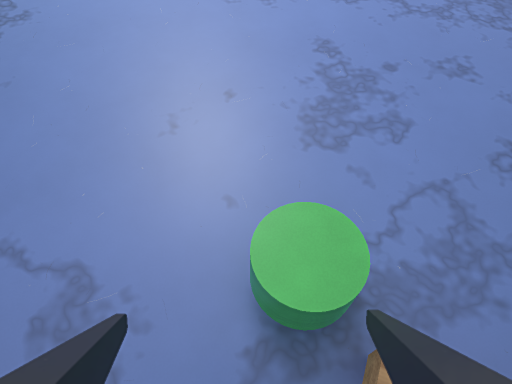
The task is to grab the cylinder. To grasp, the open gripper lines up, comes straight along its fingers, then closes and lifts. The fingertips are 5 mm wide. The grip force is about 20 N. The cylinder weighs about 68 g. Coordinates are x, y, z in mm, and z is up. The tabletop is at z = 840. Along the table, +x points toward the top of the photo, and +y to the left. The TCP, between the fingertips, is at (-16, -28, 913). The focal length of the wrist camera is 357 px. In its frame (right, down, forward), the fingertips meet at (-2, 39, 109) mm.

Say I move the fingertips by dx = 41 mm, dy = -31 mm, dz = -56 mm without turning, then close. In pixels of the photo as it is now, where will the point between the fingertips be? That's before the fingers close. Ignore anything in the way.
(310, 267)

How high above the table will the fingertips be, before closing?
16 mm

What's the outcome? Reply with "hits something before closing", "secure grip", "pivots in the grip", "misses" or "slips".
secure grip
